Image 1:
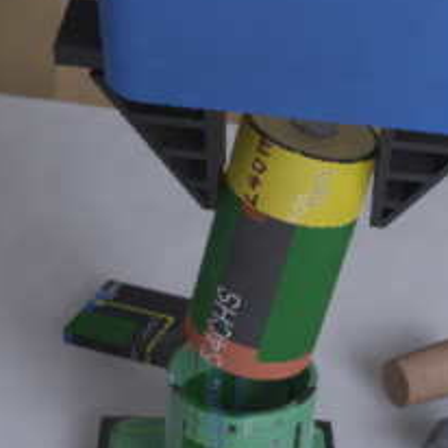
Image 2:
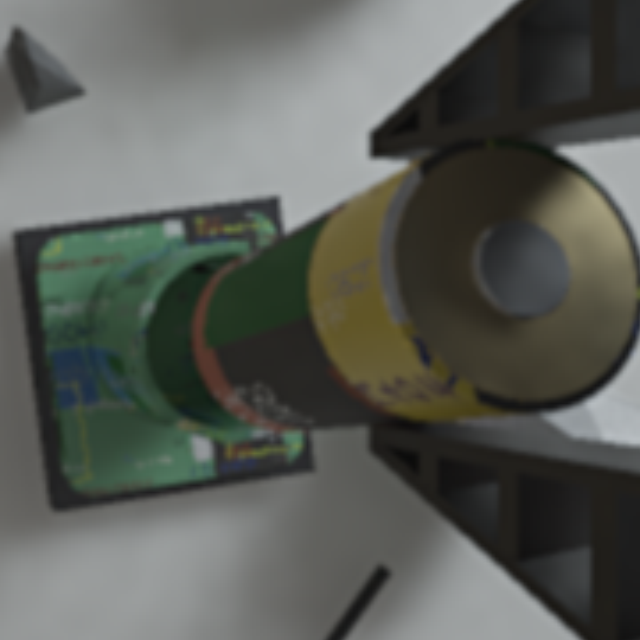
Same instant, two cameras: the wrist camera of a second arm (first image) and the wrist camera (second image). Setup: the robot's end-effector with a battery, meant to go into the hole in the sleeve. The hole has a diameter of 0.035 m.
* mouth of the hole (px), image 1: [243, 371]
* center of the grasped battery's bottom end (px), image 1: [248, 338]
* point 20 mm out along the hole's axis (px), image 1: [247, 305]
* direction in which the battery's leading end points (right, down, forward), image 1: [-0.28, 0.85, 0.44]
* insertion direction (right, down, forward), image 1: [-0.10, 0.89, 0.44]
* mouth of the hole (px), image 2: [232, 342]
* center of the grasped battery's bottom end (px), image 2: [280, 340]
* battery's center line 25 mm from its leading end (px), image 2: [353, 318]
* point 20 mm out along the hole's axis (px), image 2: [277, 349]
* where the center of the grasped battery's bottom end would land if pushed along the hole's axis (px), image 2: [252, 336]
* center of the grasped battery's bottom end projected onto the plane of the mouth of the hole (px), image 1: [245, 380]
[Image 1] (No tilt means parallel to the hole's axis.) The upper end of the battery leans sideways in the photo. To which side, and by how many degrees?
Right, 11°
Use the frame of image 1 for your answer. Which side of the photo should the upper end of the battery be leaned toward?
The left.
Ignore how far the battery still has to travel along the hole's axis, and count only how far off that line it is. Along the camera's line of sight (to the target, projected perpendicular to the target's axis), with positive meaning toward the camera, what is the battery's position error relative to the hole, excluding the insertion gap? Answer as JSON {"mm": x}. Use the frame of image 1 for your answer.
{"mm": 4.0}
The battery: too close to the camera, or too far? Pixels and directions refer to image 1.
Too close
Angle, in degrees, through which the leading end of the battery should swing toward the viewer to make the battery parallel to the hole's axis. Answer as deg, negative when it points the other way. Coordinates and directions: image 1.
2
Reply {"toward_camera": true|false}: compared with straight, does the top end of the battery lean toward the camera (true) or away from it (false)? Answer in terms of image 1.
{"toward_camera": true}
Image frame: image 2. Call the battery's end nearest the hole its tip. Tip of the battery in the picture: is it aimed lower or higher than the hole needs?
lower
